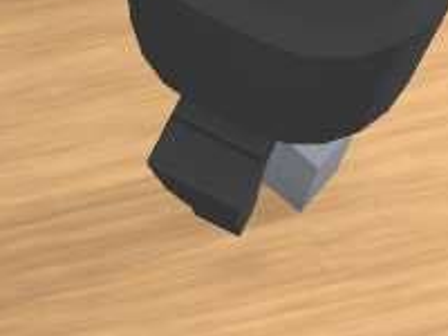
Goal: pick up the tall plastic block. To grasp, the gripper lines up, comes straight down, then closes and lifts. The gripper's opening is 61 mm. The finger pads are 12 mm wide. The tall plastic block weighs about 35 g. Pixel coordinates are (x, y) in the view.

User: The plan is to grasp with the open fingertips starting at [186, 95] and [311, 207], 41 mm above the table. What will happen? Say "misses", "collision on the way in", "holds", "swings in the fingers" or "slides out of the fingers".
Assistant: slides out of the fingers
